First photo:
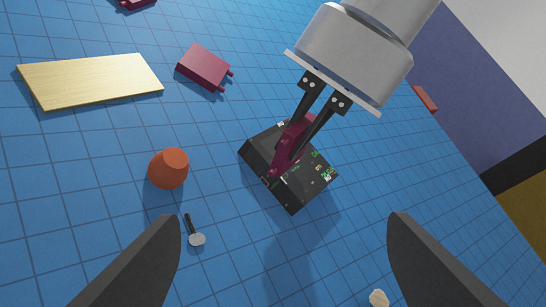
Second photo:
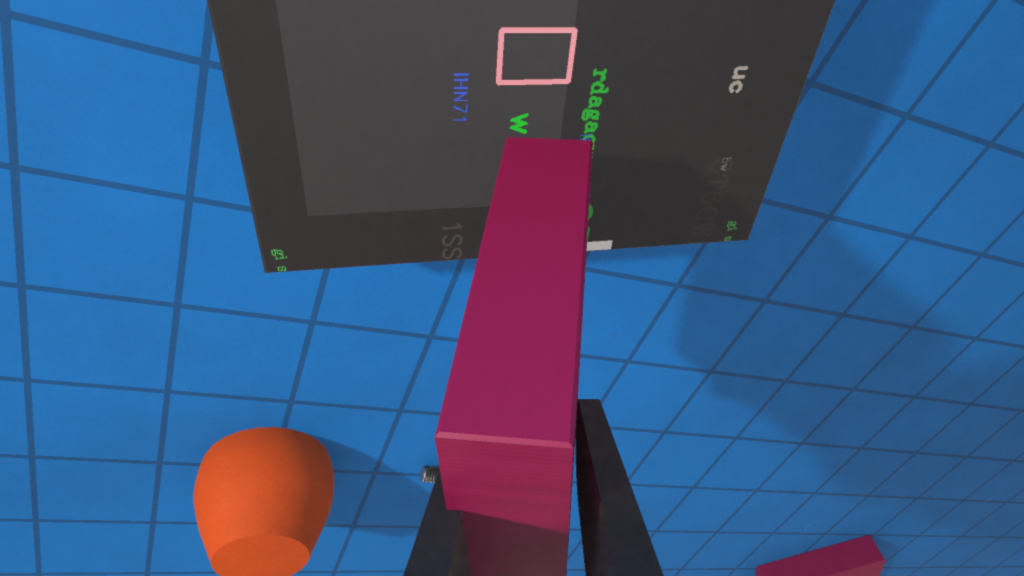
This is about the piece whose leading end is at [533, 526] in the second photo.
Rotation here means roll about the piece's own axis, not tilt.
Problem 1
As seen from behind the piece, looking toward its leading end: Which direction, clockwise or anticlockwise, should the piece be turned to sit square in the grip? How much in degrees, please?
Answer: Anticlockwise, 6.1°
